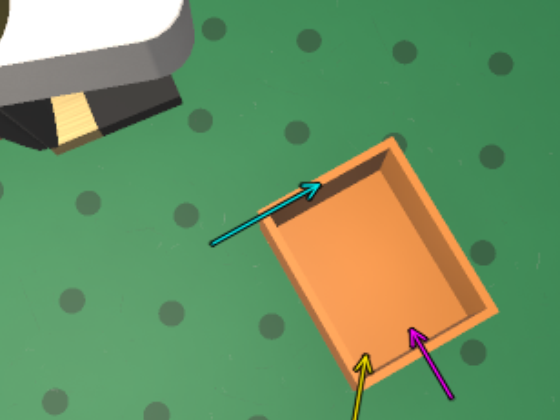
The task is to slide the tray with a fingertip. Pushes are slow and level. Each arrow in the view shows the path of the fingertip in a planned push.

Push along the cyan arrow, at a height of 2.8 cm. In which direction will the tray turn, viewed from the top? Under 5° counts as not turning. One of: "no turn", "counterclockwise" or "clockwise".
clockwise
